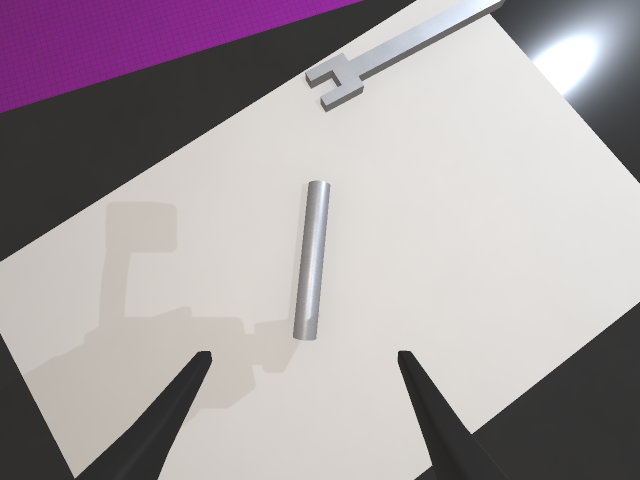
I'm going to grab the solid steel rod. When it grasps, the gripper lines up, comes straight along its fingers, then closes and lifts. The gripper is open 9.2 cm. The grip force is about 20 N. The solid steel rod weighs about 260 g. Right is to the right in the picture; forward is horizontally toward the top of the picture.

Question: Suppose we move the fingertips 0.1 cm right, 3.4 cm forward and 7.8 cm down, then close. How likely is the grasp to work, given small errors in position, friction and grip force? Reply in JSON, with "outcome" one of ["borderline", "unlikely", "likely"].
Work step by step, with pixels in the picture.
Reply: Open fingertips: (255, 282) and (370, 282)
Their height above the table: 0.9 cm
Way in: clear.
The fingers overlap it by 1.2 cm from their tips.
Width at the pads: 1.8 cm
Once gripped, the pads press on it about 5° from head-on.
Weight: about 260 g
Center of mass: (312, 258)
The pads can hold that.
Answer: {"outcome": "likely"}

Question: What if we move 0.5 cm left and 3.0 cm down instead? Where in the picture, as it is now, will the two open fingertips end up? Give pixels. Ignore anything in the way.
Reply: (223, 341) and (375, 341)

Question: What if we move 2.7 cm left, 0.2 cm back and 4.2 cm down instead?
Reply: (196, 340) and (337, 340)

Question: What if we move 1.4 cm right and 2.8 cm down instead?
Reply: (253, 342) and (407, 342)

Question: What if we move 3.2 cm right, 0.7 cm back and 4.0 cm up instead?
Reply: (256, 414) and (525, 414)
